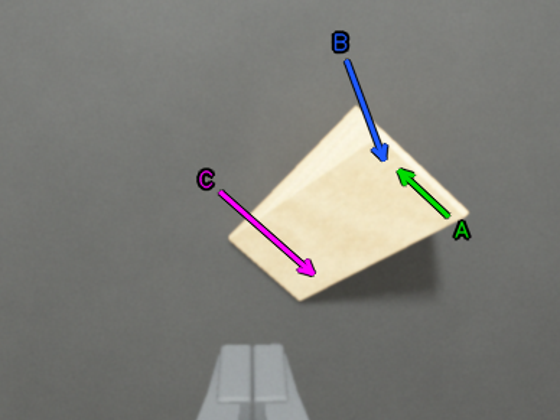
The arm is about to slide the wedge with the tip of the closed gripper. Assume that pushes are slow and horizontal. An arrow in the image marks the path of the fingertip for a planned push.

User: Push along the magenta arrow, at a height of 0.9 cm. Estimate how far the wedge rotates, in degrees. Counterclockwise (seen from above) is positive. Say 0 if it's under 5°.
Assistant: 44
